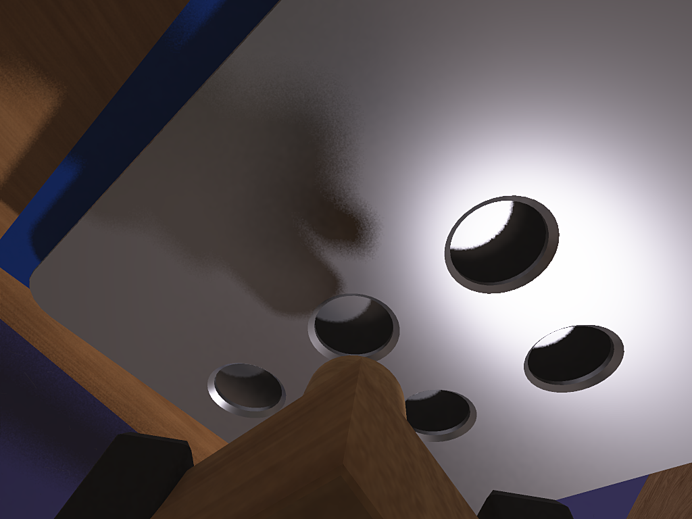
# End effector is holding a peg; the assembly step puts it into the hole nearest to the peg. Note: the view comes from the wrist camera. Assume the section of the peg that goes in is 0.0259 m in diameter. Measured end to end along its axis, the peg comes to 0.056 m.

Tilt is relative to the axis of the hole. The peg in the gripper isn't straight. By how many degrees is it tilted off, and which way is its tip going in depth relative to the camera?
21°, tip away from the camera
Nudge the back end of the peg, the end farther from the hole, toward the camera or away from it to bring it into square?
Away from it
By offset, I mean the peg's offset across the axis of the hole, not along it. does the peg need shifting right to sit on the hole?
no
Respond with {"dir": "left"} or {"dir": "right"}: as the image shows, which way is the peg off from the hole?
{"dir": "right"}
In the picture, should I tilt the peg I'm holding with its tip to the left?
Yes
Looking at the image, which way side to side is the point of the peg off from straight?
Right
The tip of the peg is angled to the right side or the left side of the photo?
It is angled to the right side.
